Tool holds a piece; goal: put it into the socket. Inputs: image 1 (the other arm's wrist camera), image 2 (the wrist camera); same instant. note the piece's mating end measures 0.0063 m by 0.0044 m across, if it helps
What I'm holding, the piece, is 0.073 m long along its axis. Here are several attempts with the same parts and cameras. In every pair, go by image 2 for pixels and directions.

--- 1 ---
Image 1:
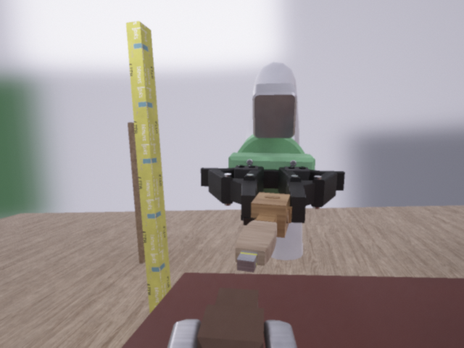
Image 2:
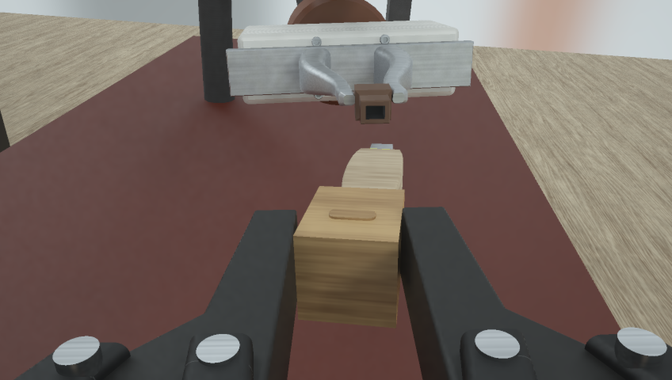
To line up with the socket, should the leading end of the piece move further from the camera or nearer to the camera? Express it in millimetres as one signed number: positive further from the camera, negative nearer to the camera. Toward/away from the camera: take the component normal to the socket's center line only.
-4.1

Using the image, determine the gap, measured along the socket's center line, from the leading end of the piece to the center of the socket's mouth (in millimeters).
29.7

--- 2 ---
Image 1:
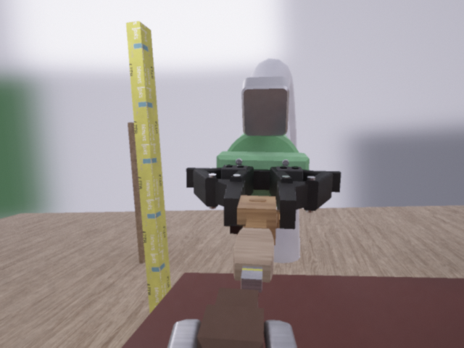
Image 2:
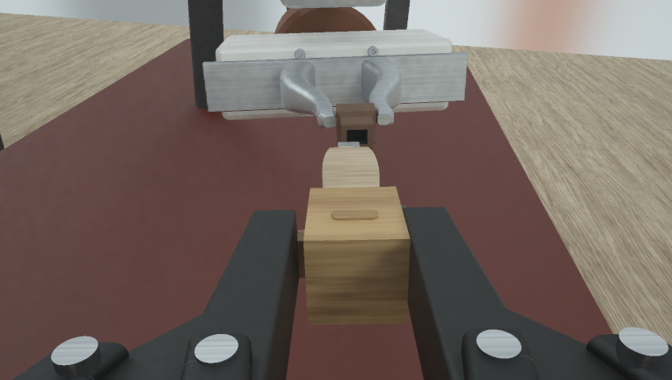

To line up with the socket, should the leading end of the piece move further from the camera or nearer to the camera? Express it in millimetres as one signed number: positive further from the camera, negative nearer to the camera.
-0.3

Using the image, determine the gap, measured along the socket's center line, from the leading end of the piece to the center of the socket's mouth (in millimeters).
10.0

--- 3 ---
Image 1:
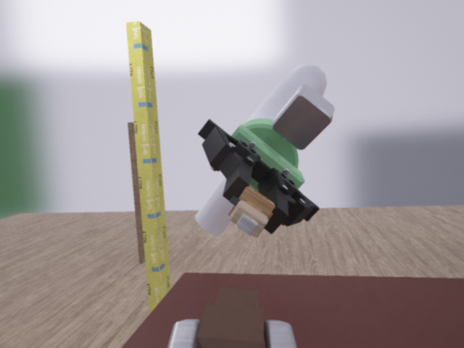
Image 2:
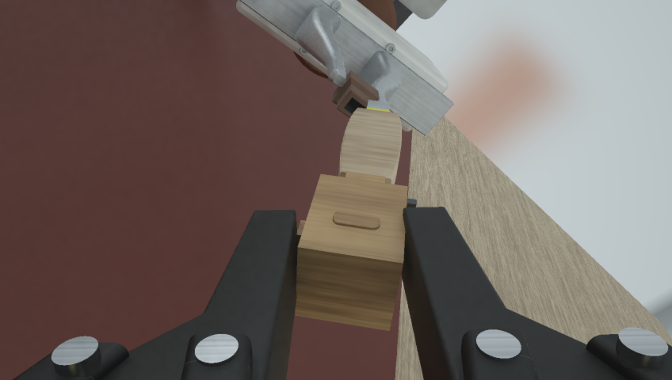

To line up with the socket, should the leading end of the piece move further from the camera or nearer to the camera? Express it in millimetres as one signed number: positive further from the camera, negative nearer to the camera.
8.4

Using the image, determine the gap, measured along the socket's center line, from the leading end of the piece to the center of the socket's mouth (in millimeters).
29.6

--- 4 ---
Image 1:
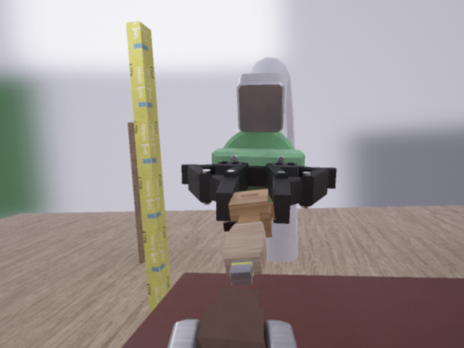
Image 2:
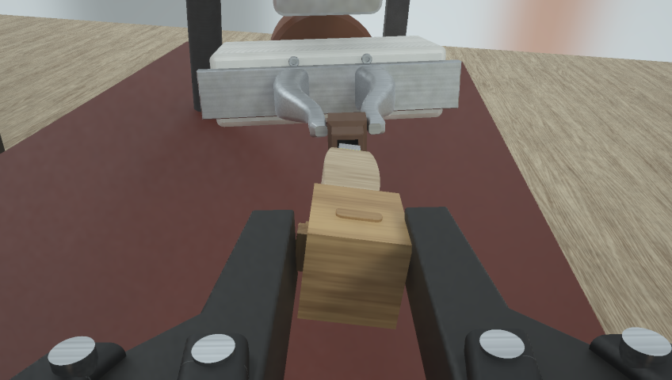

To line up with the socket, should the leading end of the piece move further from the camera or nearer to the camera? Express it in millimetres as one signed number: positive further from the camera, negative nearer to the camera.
1.7

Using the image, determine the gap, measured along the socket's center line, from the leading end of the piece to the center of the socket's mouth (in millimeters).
9.4

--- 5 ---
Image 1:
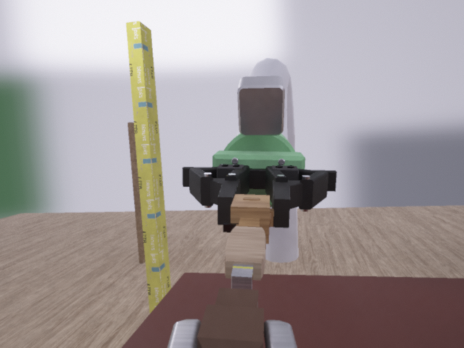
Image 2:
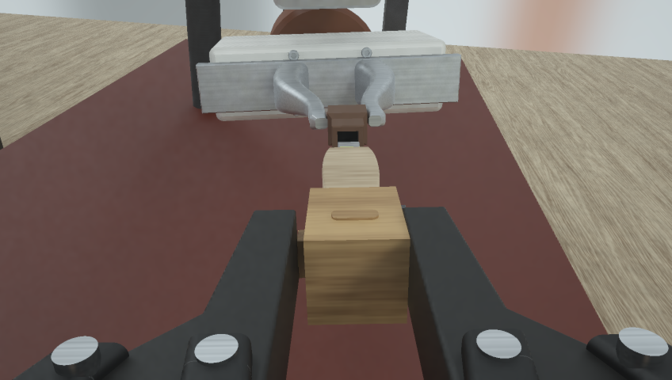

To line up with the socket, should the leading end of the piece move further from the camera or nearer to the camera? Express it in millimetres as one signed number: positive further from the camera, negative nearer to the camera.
0.0

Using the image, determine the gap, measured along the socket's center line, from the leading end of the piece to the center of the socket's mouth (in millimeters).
10.1
